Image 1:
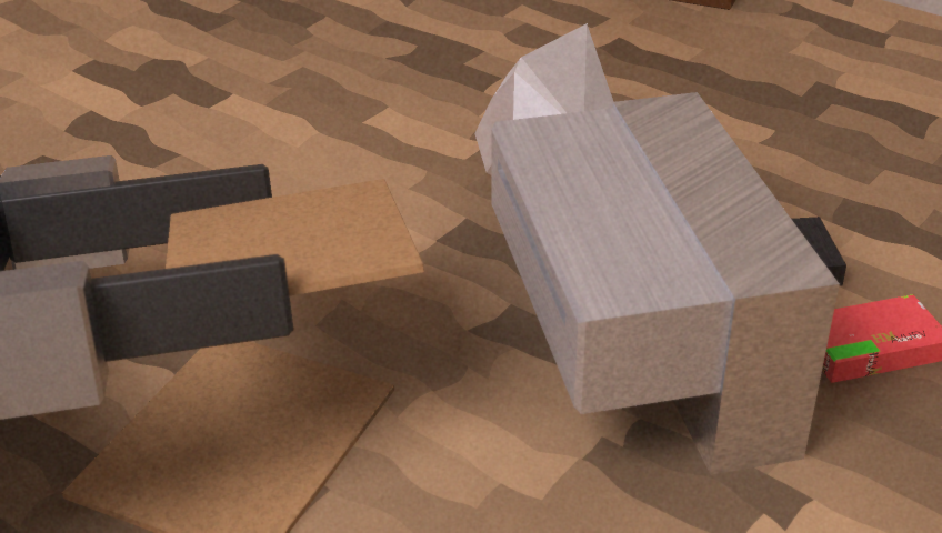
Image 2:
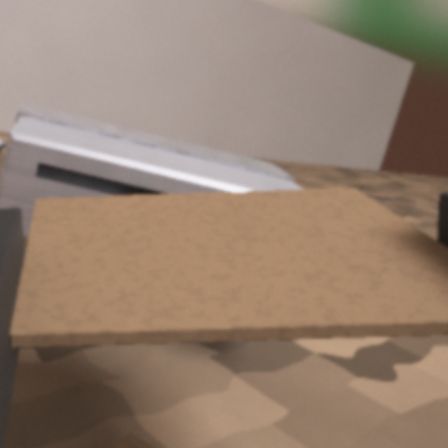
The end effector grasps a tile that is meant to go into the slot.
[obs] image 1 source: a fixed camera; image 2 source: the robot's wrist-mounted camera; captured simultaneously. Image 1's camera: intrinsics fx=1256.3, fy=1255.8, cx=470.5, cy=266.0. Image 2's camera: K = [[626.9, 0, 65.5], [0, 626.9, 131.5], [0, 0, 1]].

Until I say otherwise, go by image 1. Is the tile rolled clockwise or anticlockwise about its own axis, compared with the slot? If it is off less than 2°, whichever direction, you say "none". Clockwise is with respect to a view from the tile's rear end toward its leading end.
Anticlockwise

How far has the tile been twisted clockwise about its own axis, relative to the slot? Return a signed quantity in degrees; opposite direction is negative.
-16

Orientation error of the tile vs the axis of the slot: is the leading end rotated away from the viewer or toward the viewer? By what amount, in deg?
Toward, 1°

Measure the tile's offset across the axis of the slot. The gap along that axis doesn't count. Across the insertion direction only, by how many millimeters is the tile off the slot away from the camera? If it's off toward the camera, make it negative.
-4.8 mm

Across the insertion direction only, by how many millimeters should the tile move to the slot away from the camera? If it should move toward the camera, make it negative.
+4.8 mm
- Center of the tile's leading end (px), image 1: (402, 220)
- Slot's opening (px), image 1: (528, 235)
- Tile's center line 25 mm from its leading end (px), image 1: (301, 238)
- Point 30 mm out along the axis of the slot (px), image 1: (411, 250)
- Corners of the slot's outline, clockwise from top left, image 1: (497, 157), (565, 313), (565, 326), (497, 170)
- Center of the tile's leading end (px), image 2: (194, 197)
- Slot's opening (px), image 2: (163, 199)
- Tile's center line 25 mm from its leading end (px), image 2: (221, 239)
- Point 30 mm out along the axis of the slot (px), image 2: (184, 235)
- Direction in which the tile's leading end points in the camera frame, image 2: [0.01, -0.20, 0.98]
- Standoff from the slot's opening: 31.8 mm
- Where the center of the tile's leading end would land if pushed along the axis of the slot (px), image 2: (170, 167)
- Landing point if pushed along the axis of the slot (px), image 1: (528, 204)

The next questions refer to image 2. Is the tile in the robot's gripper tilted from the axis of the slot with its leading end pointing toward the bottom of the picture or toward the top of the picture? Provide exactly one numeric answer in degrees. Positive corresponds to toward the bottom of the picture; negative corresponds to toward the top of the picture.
-3
